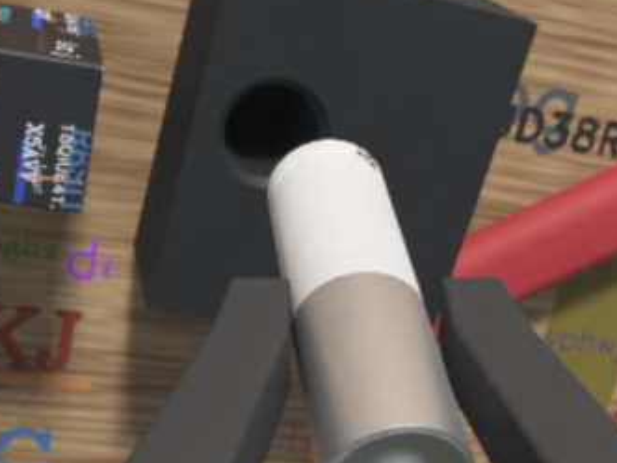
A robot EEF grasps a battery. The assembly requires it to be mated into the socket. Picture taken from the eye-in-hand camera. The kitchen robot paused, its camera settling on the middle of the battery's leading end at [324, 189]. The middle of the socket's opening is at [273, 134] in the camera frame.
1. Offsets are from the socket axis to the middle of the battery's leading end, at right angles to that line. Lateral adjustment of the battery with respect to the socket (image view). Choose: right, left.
Right
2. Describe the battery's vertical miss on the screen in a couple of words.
Too far up
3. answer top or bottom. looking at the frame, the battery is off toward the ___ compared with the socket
top
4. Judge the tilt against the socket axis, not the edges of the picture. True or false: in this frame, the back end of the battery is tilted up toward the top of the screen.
False
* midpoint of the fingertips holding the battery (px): [365, 310]
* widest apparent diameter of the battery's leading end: 116 px
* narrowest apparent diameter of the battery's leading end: 95 px
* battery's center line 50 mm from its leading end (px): [372, 379]
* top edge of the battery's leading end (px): [327, 139]
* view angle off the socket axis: 20°
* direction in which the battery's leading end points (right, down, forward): [-0.12, -0.61, 0.78]
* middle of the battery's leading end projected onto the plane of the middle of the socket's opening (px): [270, 109]
